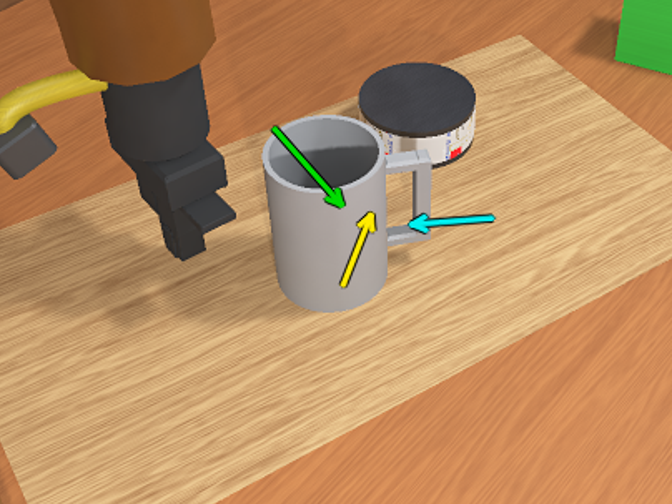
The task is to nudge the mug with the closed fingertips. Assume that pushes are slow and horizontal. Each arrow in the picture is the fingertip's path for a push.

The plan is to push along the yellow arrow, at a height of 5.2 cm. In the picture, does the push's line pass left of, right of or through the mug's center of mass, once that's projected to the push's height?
Right of it

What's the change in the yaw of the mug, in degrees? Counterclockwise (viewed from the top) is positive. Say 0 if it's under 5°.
36
